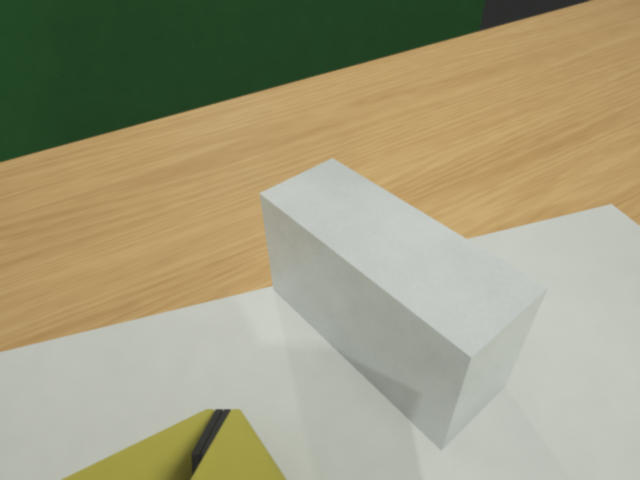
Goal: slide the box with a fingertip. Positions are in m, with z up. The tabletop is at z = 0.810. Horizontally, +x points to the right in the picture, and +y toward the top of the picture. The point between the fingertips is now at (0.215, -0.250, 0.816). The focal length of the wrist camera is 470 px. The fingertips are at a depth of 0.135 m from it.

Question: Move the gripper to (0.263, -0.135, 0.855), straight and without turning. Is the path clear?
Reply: No.

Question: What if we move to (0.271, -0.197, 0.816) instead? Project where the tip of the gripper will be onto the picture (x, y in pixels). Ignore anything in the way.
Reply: (397, 286)

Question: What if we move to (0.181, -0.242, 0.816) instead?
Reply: (115, 402)

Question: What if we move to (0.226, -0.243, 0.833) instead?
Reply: (259, 371)
